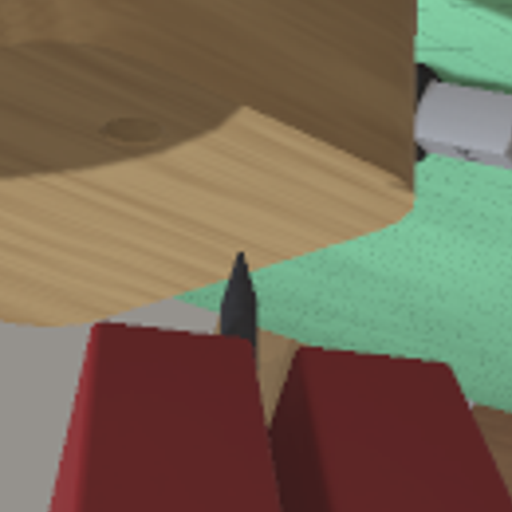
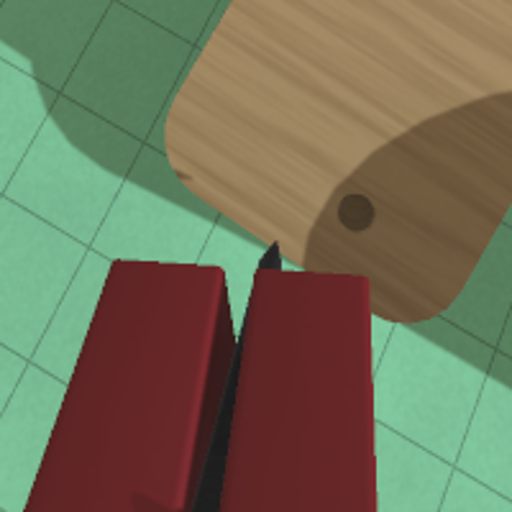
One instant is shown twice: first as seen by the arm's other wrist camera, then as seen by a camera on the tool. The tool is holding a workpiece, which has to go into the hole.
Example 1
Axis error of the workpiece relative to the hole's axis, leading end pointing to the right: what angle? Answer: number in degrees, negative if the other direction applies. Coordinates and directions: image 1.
-1

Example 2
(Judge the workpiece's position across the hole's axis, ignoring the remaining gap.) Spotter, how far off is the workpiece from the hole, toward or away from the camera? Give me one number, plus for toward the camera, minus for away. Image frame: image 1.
-1.9 mm
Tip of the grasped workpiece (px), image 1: (240,252)
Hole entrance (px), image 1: (133,132)
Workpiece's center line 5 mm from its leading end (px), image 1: (239,331)
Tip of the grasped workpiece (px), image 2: (276,242)
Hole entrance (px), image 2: (355,213)
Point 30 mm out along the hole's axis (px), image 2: (323,459)
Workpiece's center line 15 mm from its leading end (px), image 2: (244,368)
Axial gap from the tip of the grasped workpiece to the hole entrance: 0.0065 m
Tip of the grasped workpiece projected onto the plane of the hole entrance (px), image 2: (286,204)
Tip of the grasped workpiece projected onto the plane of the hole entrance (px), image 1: (245,151)
